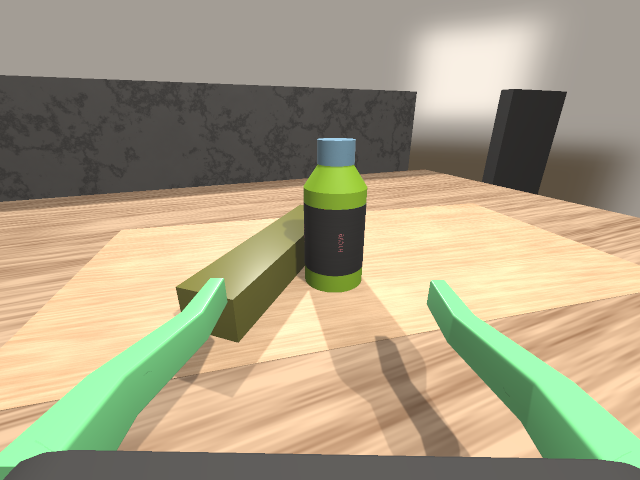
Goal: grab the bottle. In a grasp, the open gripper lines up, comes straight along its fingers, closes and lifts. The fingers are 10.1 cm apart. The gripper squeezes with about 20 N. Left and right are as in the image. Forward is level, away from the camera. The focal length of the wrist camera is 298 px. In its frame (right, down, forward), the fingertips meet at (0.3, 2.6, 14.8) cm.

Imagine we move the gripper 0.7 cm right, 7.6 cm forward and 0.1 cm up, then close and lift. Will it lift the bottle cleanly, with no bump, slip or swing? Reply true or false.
false
